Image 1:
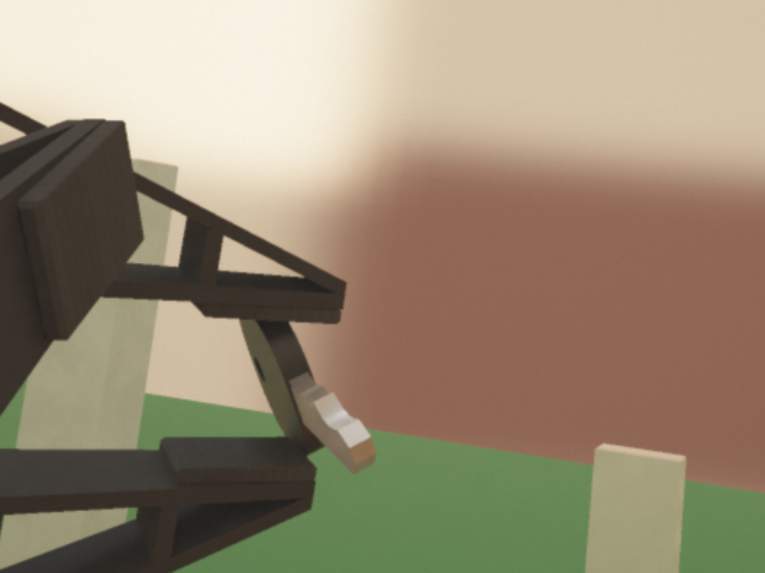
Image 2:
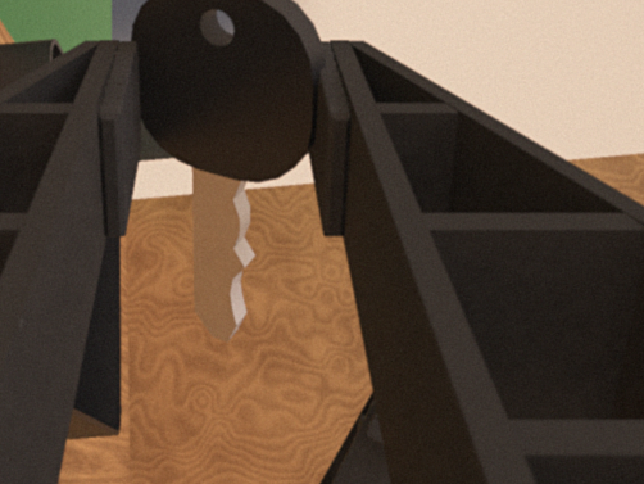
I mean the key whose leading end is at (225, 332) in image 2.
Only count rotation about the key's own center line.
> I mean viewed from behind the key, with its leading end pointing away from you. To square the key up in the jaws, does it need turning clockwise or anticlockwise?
Anticlockwise

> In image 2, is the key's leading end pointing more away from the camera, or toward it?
Away

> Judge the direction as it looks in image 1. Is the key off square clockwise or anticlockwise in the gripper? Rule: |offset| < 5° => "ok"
Anticlockwise
